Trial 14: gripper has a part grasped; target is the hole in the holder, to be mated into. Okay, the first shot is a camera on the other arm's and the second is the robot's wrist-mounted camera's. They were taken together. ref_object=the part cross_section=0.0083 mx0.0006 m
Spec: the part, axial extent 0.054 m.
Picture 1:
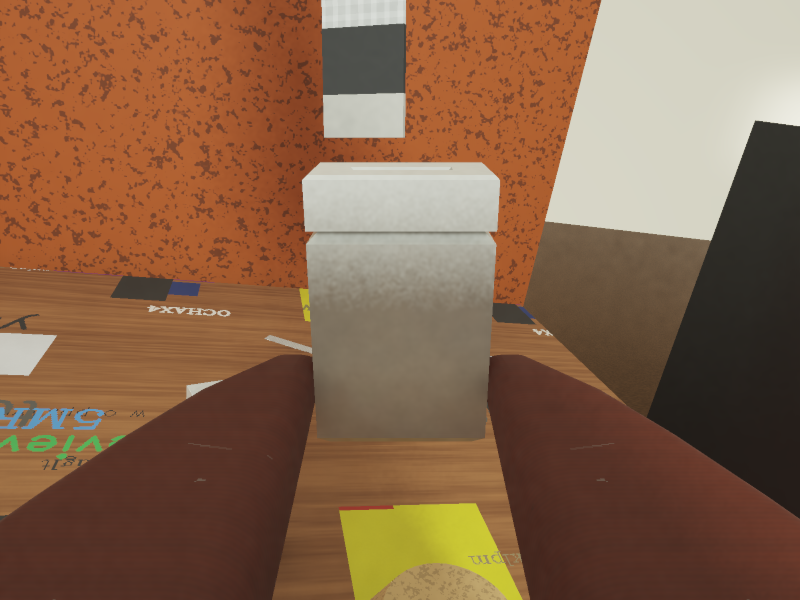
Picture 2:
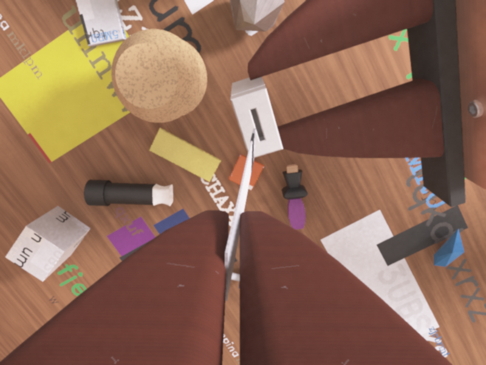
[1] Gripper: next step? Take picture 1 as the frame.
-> Tilt the part's rear end 6° toward the viewer, pivoting on its tip. Twist it 19° anticlockwise, as seen from its rear end. Shift the part 3.6 mm to the right and 2.4 mm toward the viewer. Then slide it straight in.
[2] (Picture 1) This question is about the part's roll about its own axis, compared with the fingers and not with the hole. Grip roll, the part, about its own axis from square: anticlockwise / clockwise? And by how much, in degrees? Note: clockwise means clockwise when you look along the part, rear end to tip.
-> 0°
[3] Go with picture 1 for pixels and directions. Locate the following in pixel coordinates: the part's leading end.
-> (363, 137)
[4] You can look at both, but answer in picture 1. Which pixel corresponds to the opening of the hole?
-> (401, 168)
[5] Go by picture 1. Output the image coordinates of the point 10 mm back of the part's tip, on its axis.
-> (363, 26)
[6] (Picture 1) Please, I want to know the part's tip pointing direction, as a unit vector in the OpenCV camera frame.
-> [-0.01, 0.97, 0.25]
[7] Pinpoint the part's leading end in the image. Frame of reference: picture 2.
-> (253, 143)
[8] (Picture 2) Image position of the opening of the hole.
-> (257, 125)
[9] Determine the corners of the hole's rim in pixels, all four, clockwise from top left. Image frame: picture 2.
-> (250, 110), (255, 108), (265, 140), (259, 141)
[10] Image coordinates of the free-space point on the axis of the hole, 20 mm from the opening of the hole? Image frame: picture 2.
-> (262, 150)
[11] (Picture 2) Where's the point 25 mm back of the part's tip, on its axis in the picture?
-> (245, 184)
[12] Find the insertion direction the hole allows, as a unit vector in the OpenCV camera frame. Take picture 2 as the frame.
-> [-0.01, -0.43, 0.90]
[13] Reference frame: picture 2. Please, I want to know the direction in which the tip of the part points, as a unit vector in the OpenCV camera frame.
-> [0.09, -0.45, 0.89]
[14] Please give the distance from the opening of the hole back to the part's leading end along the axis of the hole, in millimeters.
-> 2.7
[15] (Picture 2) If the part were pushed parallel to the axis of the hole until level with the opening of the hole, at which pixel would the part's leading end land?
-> (253, 140)
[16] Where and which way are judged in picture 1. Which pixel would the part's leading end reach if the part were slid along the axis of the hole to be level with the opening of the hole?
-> (364, 165)
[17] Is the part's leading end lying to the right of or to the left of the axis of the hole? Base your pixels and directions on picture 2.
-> Left
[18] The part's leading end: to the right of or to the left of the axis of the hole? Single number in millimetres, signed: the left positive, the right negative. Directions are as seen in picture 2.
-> +1.7
